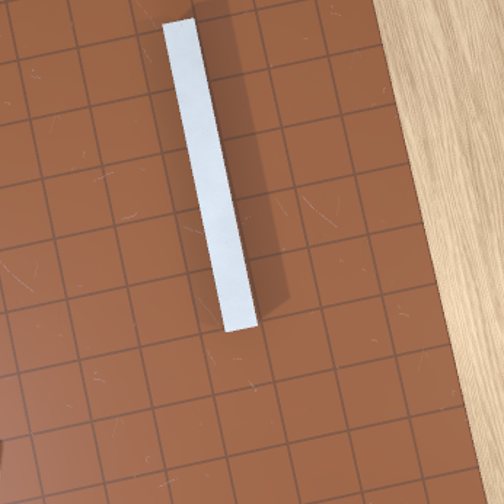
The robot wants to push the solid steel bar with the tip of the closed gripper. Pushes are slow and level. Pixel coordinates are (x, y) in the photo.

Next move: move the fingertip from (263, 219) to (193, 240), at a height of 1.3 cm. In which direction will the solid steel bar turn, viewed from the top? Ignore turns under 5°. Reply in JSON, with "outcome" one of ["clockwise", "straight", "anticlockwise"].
{"outcome": "clockwise"}
